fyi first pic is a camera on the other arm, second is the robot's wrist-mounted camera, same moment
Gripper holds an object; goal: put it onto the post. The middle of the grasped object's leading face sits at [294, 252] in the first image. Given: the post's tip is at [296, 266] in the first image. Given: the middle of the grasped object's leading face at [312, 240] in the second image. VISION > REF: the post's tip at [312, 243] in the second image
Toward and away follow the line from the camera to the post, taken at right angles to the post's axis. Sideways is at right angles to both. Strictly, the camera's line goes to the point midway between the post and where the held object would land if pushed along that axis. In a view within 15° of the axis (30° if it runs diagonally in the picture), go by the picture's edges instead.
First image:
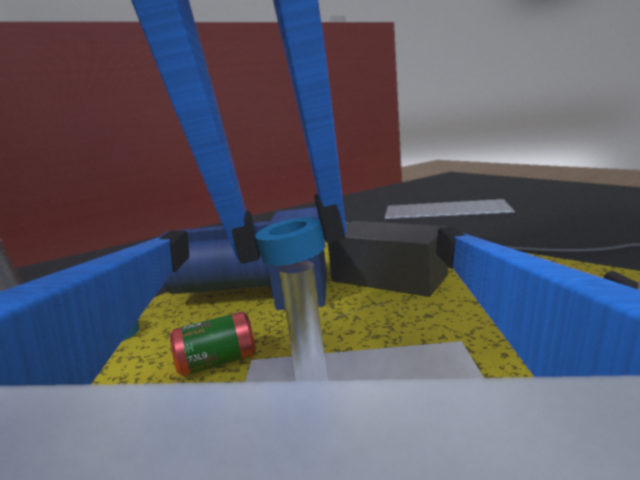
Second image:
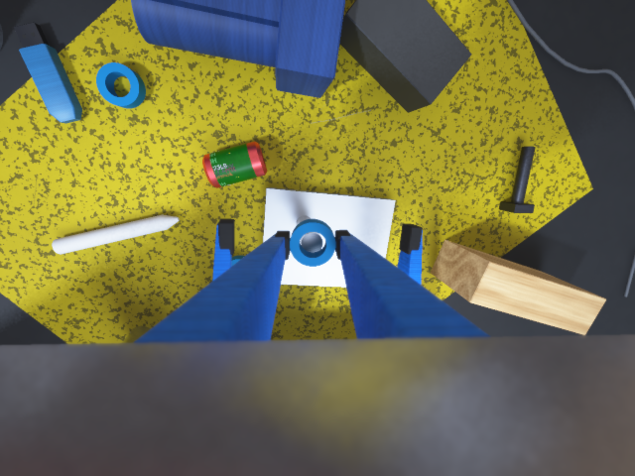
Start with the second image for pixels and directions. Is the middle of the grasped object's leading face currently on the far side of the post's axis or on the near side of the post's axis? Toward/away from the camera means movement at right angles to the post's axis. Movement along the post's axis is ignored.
near side
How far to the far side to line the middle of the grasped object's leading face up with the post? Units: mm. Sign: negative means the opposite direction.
3
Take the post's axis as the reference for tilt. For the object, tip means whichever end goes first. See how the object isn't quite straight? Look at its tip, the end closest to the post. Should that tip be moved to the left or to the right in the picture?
Left
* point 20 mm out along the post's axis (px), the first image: [289, 214]
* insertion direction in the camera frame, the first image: [0.11, 0.95, 0.29]
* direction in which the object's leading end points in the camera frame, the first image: [0.22, 0.93, 0.30]
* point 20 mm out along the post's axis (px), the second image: [316, 254]
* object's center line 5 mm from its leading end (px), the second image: [312, 242]
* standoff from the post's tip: 5 mm
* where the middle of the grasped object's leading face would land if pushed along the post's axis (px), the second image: [311, 237]
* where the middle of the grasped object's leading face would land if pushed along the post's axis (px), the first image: [295, 263]
